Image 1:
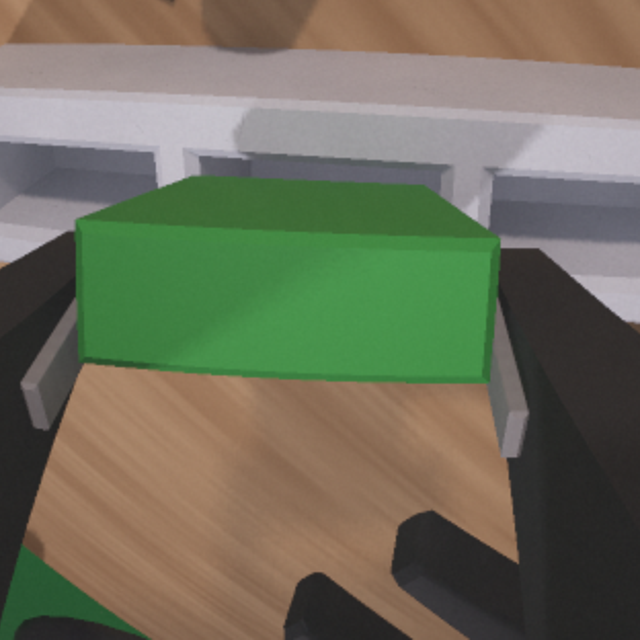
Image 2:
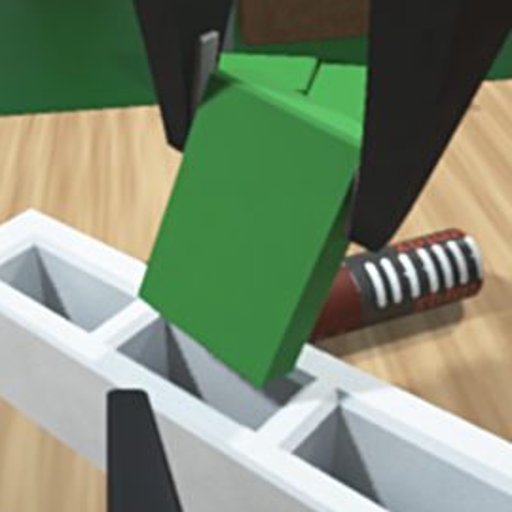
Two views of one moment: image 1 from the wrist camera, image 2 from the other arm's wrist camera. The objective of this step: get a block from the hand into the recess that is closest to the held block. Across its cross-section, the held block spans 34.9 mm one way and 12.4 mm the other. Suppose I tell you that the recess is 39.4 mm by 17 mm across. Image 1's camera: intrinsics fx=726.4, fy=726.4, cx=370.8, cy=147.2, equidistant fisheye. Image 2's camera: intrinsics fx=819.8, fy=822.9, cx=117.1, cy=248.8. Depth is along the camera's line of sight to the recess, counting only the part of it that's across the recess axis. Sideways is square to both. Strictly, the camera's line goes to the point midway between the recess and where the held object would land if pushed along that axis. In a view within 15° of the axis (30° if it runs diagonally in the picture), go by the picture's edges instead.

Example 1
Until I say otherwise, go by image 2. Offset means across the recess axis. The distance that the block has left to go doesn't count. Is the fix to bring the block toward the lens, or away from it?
Toward the lens, 1.6 mm.

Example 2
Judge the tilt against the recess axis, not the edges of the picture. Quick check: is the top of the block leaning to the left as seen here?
No.

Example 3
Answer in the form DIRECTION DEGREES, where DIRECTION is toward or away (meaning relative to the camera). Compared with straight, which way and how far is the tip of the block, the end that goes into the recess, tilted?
toward 8

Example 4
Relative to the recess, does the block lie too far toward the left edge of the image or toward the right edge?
It lies too far toward the right edge.

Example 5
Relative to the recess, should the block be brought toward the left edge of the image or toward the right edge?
It should be brought toward the left edge.
